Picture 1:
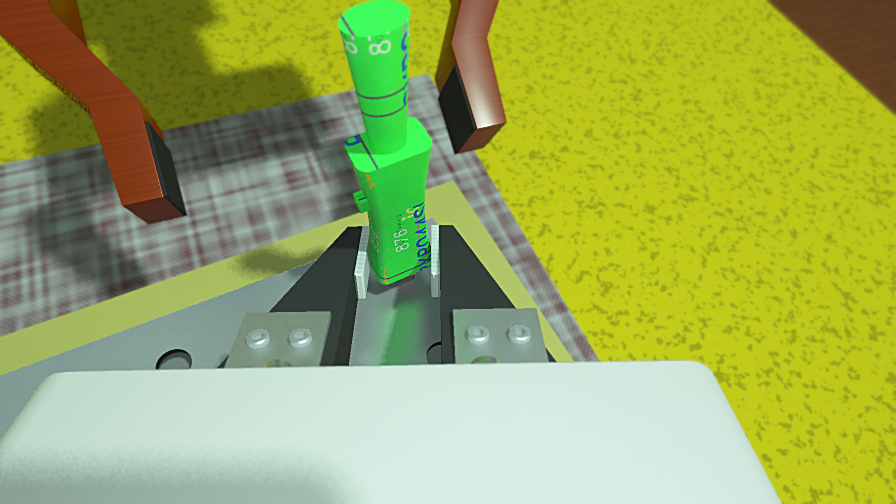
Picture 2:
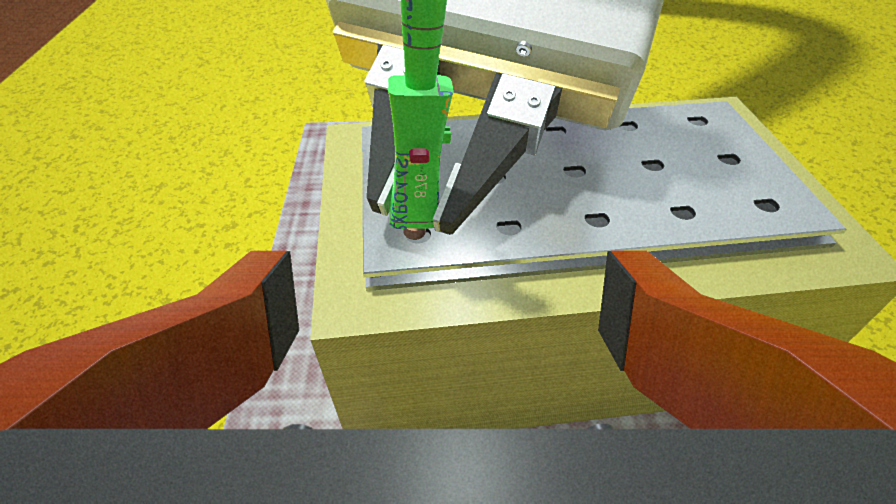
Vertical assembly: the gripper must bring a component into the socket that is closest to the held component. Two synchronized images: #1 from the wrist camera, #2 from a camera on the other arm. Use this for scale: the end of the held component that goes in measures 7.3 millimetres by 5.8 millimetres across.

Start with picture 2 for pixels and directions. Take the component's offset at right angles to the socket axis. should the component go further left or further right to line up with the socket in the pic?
further right
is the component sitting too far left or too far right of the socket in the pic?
too far left
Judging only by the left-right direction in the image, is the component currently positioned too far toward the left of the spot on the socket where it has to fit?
Yes
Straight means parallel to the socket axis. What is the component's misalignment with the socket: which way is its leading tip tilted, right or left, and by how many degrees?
Left, 4.7 degrees
